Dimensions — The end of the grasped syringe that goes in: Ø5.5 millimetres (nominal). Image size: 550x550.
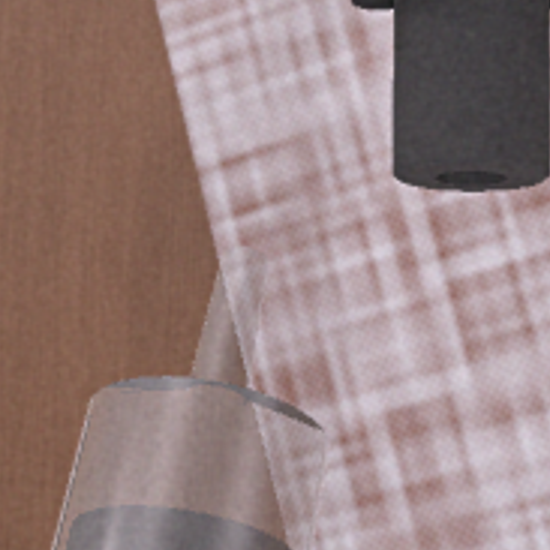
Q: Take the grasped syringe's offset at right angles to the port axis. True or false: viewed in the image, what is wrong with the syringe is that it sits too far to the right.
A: False

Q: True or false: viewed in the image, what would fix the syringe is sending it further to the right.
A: True

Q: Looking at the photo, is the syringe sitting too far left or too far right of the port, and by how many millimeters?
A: Too far left, 20.1 mm

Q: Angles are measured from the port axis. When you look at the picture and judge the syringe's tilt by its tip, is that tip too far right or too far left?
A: The tip is too far right.

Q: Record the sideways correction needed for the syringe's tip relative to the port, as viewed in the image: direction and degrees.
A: Left, 7.1°

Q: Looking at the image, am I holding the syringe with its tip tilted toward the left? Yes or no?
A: No

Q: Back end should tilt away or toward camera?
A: away

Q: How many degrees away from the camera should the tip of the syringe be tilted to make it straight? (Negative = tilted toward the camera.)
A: -21.9°

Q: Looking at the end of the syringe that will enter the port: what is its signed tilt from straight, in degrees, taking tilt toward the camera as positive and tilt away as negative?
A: -21.9°

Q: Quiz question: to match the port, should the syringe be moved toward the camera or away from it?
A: Toward it

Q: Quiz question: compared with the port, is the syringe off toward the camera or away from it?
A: Away from it

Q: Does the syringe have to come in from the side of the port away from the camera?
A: Yes
